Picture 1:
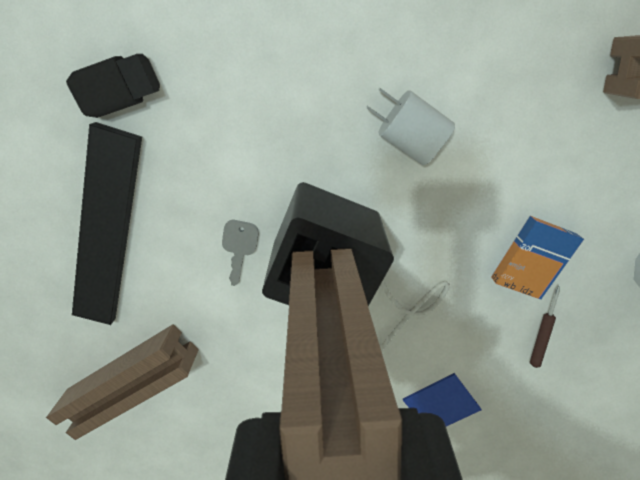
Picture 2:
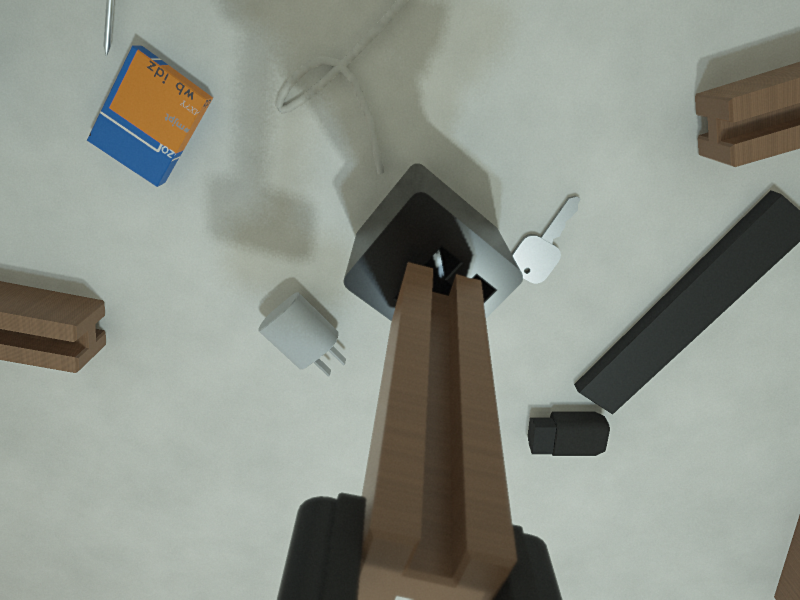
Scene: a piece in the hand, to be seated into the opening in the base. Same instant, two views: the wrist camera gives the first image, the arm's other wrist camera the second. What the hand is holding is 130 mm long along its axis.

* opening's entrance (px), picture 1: x=313, y=267
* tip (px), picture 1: x=323, y=276
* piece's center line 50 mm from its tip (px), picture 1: x=328, y=322
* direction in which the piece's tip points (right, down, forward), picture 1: [-0.03, -0.33, 0.94]
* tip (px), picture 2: x=434, y=301
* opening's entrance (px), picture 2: x=444, y=294
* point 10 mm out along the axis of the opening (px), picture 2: x=446, y=304
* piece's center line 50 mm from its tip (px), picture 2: x=432, y=371
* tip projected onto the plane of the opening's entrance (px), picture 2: x=433, y=291
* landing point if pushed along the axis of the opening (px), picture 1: x=323, y=267
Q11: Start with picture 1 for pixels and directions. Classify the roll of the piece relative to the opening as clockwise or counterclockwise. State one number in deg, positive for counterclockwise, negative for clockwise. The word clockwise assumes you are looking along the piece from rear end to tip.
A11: 25
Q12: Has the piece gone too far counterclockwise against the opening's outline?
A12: Yes
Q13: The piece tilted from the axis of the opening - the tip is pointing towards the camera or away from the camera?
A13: away
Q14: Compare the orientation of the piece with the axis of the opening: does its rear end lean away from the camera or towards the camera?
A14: towards
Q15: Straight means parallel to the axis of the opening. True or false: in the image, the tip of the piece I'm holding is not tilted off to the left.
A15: False
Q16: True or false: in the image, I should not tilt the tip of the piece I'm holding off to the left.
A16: True
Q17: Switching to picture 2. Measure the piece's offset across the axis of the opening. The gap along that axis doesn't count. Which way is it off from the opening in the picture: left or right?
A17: Left
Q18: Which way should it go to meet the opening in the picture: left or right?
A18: Right
